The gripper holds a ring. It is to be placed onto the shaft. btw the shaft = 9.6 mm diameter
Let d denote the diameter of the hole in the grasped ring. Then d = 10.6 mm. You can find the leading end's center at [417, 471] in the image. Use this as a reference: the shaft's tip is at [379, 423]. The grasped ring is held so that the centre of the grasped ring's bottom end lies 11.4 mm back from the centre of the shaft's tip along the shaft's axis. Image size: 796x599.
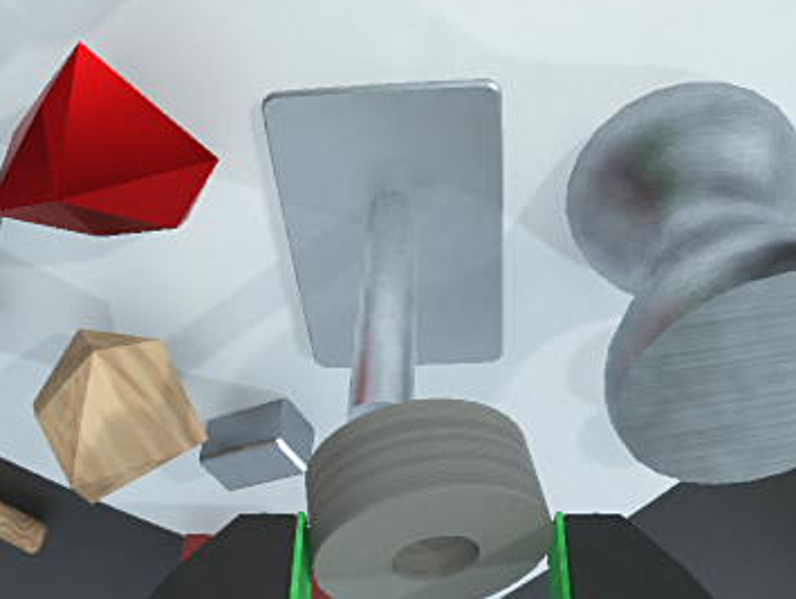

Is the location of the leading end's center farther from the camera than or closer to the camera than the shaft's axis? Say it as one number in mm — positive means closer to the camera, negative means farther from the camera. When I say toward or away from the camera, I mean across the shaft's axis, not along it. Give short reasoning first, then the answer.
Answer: Leading end at [417, 471], shaft at [379, 423]
Gap along the axis ≈ 11.4 mm
Pushed straight on, it lands at [418, 403]
Its miss has a component of 21.2 px closer to the camera
Scale that way ≈ 4.55 px/mm
Offset = 21.2 / 4.55 = 4.7 mm
Final answer: +4.7
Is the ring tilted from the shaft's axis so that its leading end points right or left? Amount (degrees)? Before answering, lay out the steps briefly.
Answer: Leading end at [417, 471]
10 mm back along its center line: [431, 536]
If it were straight, that would be at [416, 538]
The difference has a component of 14.8 px right
At about 8.37 px/mm, that's 14.8 / 8.37 = 1.8 mm
Its tail end leans asin(1.8 / 10) = 10° that way, so its leading end points left
Final answer: 10° left
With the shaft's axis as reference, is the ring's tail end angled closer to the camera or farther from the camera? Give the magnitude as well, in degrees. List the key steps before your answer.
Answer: If it were straight, the ring would be seen about 55° from end-on
It's seen about 54° from end-on
Its tail end leans 55 - 54 = 1° closer to the camera, so its leading end points farther from the camera
Final answer: 1° closer
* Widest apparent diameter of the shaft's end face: 68 px
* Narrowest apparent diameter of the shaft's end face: 42 px
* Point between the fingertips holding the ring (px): [430, 530]
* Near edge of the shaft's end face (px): [380, 401]
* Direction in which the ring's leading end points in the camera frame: [-0.17, -0.60, 0.78]
